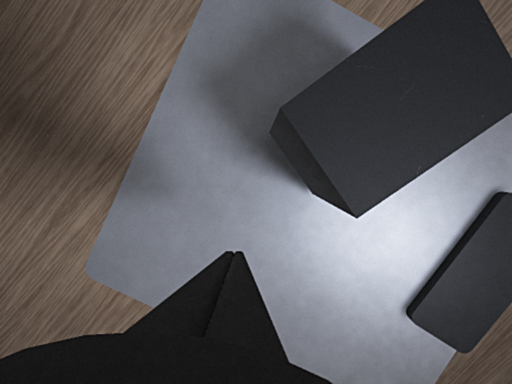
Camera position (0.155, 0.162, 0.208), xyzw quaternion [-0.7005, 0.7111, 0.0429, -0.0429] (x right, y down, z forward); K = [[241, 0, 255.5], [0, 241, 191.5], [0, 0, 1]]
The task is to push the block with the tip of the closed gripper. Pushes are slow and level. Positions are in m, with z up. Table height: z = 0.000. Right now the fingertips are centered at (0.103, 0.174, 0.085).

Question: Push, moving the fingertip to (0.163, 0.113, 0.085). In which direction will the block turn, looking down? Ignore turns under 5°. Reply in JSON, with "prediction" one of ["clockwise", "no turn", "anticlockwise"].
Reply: {"prediction": "no turn"}

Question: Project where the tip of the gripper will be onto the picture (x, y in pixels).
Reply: (351, 145)
